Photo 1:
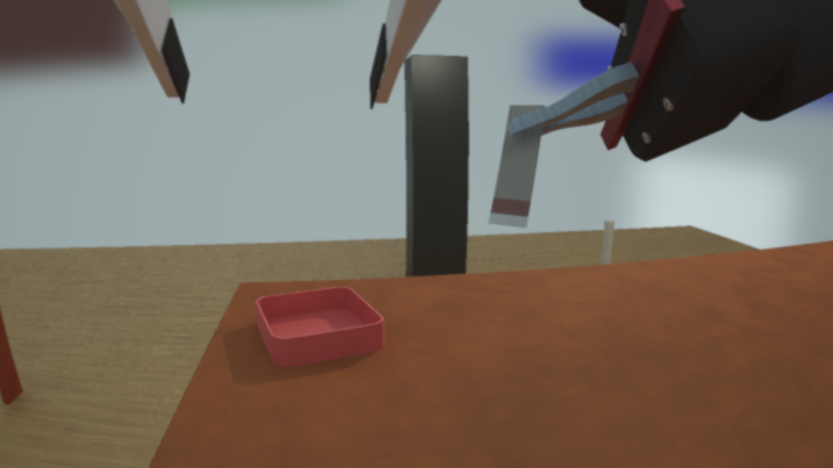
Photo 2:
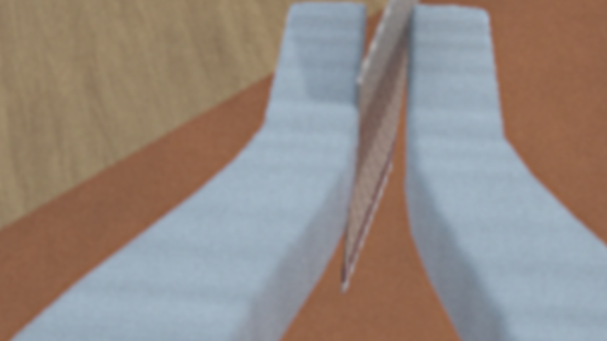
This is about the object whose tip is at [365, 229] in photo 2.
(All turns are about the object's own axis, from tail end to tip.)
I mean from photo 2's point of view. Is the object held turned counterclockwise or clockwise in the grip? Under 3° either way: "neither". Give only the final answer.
clockwise

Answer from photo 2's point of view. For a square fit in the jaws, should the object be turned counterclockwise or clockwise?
counterclockwise
